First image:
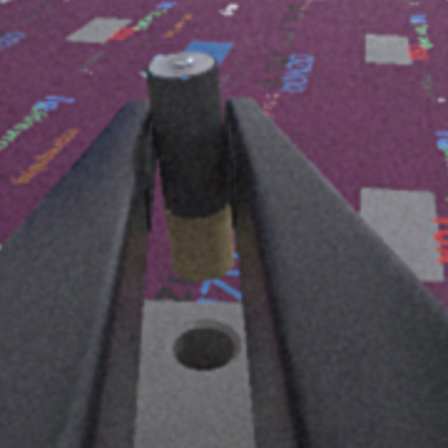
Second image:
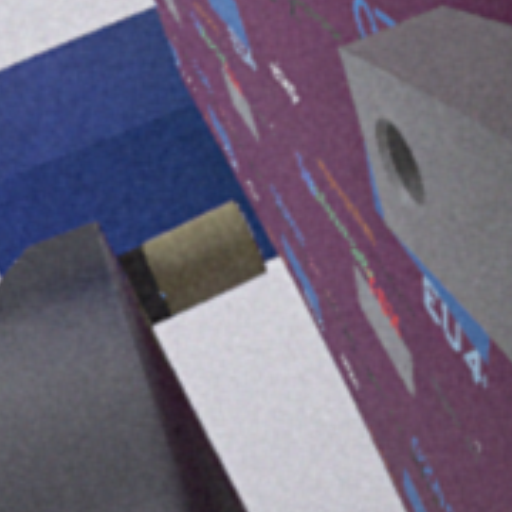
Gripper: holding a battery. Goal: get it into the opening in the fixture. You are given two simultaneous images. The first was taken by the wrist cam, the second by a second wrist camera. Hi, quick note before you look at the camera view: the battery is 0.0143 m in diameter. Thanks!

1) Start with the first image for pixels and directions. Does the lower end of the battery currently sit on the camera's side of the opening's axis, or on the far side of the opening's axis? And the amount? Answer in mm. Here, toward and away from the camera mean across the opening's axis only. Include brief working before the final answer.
The first image: tip at (203, 263), opening at (203, 344)
The second image: tip at (251, 236), opening at (399, 167)
Let g be the gap along the axis, d the offset away from the first image's camera, and s the offset to the right in the first image
s ≈ -0.1 mm
In the first image it looks 19.3 mm out along the axis: 0.68 g + 0.73 d = 19.3
In the second image it looks 28.6 mm out along the axis: 0.95 g + 0.27 d - 0.13 s = 28.6
Solving: g = 30.7 mm, d = -2.2 mm
=> Camera's side, 2.2 mm
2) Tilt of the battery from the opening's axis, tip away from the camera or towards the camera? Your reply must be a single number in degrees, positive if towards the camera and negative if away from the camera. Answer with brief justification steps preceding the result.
If it were straight, the battery would be seen about 51° from end-on
It's seen about 51° from end-on
Its tail end leans 51 - 51 = 0°
=> 0
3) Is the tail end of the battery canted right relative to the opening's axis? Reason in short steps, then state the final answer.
Tip at (203, 263)
50 mm back along its center line: (181, 64)
If it were straight, that would be at (202, 63)
The difference has a component of 20.7 px left
At about 5.11 px/mm, that's 20.7 / 5.11 = 4.1 mm
Its tail end leans asin(4.1 / 50) = 5° that way, so its tip points right
=> No
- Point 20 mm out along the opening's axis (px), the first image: (203, 290)
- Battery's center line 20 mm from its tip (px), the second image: (150, 284)
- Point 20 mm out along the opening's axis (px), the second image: (302, 209)
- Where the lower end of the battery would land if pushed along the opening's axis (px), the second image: (404, 171)
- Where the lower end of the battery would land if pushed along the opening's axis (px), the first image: (203, 350)
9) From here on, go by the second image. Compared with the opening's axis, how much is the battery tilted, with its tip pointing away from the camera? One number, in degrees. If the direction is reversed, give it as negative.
-2
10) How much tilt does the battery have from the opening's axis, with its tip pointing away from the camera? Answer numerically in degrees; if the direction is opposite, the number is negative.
-2
